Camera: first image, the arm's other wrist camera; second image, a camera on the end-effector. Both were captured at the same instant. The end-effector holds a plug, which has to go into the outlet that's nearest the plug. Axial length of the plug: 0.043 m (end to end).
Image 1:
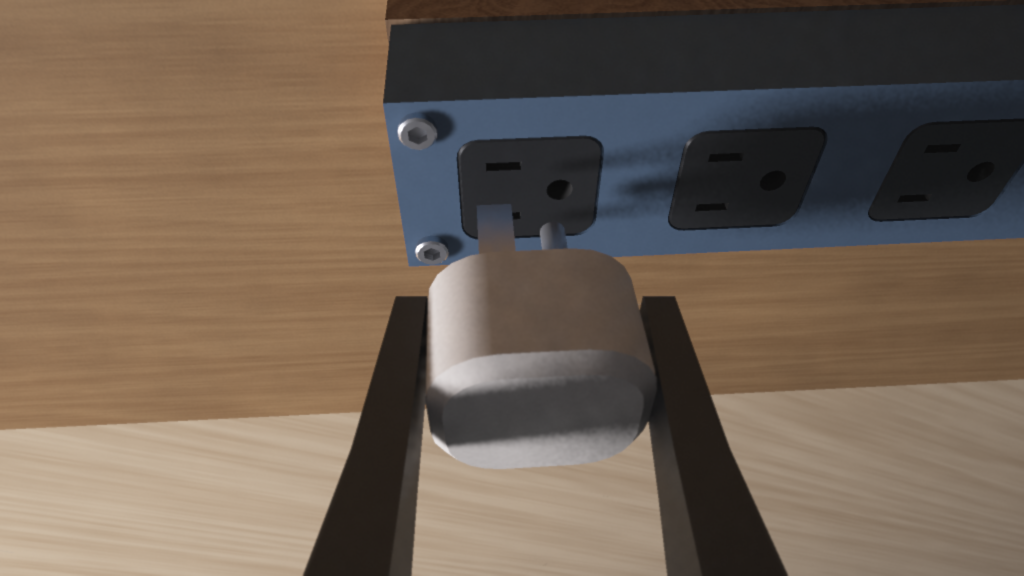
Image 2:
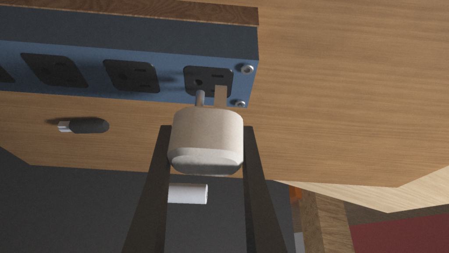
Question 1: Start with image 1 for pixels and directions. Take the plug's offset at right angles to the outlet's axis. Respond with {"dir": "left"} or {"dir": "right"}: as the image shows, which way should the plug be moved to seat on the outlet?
{"dir": "right"}
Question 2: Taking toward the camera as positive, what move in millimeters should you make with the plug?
2.0 mm
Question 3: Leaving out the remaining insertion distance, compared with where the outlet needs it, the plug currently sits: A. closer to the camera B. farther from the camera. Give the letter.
B
